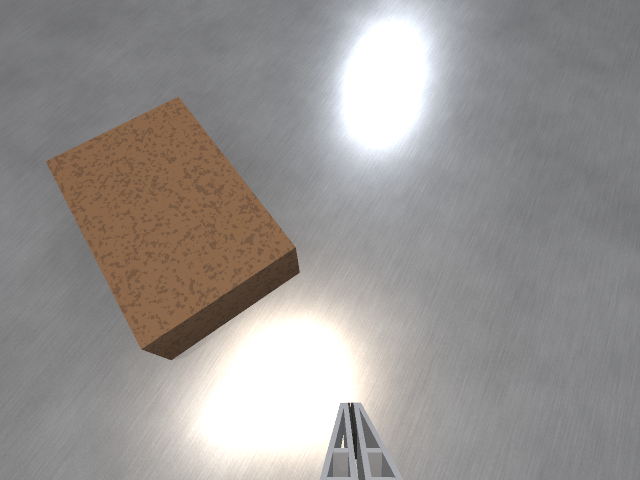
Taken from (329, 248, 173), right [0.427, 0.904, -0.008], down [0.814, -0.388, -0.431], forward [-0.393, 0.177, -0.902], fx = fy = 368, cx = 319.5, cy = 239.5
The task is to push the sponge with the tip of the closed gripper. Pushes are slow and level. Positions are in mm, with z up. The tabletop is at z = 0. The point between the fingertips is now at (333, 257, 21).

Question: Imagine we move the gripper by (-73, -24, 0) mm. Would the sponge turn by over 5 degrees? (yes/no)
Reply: no

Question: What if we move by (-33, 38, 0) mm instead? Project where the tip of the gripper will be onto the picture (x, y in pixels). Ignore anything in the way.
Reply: (394, 295)

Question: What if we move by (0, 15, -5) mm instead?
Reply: (384, 396)

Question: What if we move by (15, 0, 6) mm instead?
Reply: (371, 457)

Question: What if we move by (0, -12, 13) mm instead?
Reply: (320, 431)
